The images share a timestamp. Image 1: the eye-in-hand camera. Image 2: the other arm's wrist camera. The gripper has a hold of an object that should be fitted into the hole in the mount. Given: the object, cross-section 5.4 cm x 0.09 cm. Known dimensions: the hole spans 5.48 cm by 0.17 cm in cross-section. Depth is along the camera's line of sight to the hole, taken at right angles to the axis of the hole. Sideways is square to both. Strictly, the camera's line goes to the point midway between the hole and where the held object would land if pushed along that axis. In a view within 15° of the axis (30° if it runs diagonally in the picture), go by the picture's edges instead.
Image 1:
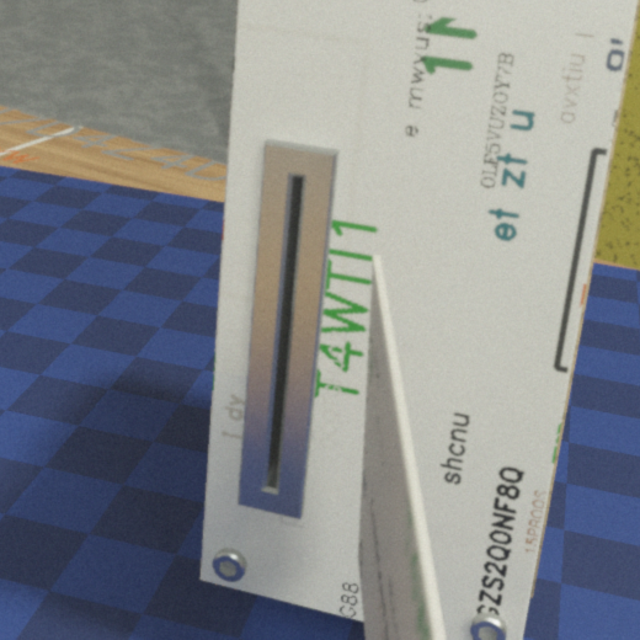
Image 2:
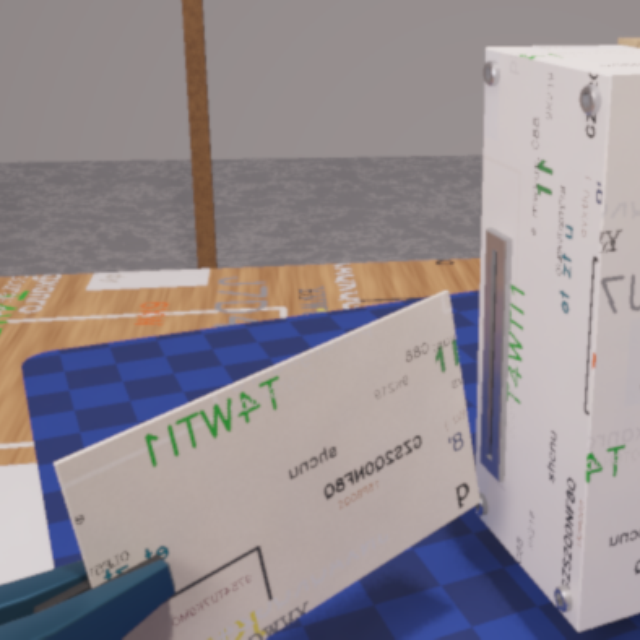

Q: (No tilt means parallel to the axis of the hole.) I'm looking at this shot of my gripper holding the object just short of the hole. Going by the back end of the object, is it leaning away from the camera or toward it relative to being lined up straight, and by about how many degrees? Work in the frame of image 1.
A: Away from the camera, 2°
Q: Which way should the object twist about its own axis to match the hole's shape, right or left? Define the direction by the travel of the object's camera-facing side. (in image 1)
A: Right
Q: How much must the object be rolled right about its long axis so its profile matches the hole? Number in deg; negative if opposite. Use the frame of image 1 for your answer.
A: 3
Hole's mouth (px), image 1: (282, 341)
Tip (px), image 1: (367, 416)
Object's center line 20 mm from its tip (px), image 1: (380, 515)
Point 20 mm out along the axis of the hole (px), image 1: (245, 400)
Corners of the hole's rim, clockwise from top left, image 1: (291, 181), (302, 182), (275, 487), (265, 484)
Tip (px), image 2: (464, 399)
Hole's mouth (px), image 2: (491, 357)
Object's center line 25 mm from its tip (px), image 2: (376, 447)
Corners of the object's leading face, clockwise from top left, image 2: (447, 296), (450, 296), (479, 496), (477, 495)
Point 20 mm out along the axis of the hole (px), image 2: (416, 370)
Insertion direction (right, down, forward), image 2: [0.89, -0.10, 0.45]
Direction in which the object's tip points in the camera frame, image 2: [0.71, -0.31, 0.63]
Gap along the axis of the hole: 15.2 mm
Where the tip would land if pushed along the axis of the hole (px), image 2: (523, 388)
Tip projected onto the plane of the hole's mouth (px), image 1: (387, 370)
